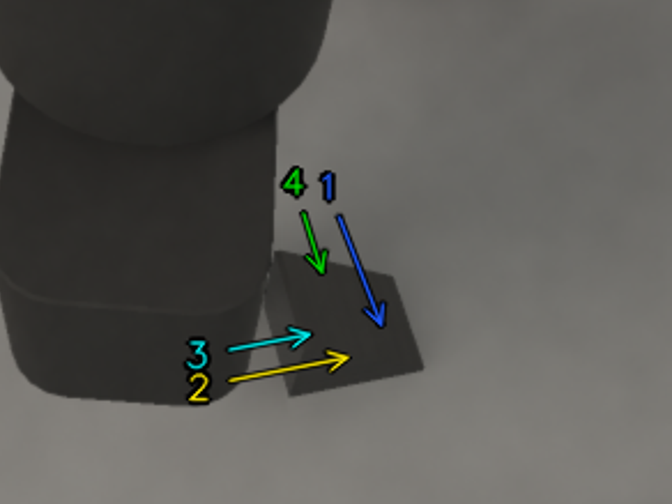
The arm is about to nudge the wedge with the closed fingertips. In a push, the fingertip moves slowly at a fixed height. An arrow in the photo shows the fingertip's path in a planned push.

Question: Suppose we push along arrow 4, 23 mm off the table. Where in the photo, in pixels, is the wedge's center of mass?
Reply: (328, 324)

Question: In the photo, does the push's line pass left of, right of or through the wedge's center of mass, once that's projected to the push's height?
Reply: Through it

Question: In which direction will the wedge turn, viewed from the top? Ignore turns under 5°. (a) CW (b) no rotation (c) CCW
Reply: b
